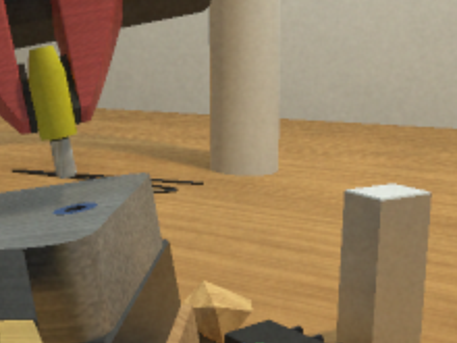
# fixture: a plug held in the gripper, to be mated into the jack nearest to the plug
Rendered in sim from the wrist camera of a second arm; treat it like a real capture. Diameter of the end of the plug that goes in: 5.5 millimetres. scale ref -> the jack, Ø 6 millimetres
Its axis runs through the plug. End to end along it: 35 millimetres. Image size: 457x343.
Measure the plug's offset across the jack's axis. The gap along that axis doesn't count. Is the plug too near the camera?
No
